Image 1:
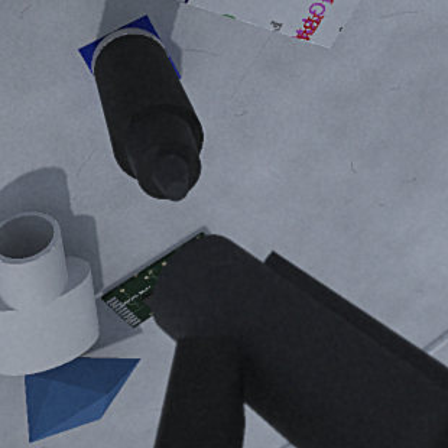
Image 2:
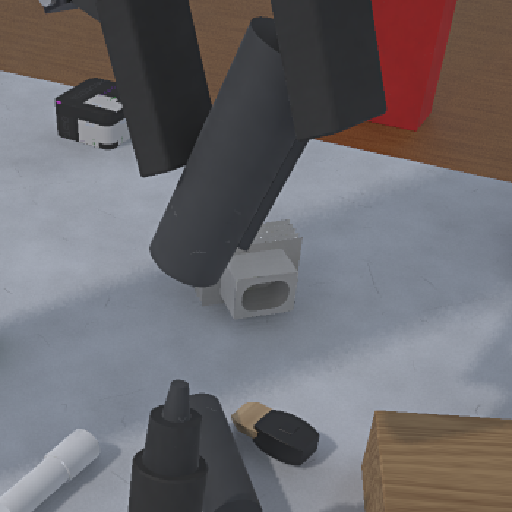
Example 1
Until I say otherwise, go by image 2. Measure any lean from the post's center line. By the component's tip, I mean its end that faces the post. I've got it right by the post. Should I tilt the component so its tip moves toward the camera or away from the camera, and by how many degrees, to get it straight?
Tip toward the camera, 16°

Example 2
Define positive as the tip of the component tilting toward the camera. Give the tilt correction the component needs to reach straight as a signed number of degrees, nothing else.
16

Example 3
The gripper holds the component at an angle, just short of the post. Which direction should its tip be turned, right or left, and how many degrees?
Right, 18 degrees

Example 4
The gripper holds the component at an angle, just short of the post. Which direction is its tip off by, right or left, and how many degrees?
Left, 18 degrees

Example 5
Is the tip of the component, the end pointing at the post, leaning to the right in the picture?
No

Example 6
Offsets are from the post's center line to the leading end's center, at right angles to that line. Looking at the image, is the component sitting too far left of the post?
Yes

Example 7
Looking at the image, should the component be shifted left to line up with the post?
No

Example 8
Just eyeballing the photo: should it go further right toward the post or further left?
It should go further right.
